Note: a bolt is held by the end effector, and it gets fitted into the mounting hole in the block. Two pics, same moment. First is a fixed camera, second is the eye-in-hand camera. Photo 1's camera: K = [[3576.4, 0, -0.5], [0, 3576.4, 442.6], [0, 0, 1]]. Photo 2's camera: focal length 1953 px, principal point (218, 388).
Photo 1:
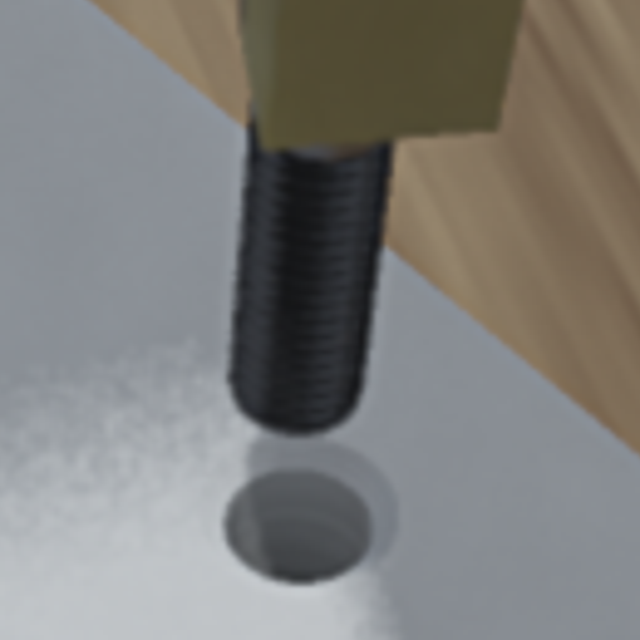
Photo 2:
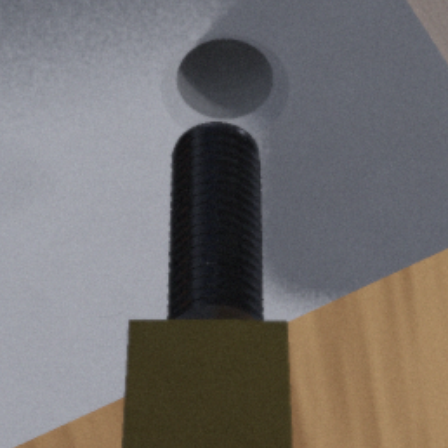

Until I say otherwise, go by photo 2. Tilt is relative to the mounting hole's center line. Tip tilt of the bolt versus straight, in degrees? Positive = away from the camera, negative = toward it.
-3°
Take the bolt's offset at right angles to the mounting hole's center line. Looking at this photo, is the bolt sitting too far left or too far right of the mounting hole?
It's sitting too far left.
